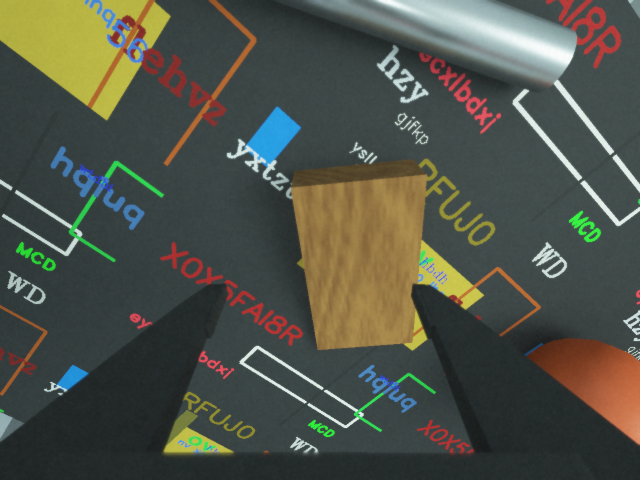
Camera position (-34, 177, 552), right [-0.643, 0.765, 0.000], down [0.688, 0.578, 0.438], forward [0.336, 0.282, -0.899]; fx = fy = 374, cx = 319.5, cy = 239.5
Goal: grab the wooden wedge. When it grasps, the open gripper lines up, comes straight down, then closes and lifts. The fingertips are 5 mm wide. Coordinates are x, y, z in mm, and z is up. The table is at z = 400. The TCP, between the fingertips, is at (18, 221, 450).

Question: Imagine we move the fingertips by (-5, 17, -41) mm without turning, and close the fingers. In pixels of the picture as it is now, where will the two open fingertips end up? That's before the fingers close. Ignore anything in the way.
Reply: (287, 250) and (426, 250)

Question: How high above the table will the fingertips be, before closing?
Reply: 9 mm

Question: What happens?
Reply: It's held firmly, and lifts cleanly.

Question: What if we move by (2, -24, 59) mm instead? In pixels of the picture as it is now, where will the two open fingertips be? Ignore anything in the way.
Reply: (26, 411) and (382, 412)

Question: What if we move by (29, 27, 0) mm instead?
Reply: (245, 380) and (406, 380)
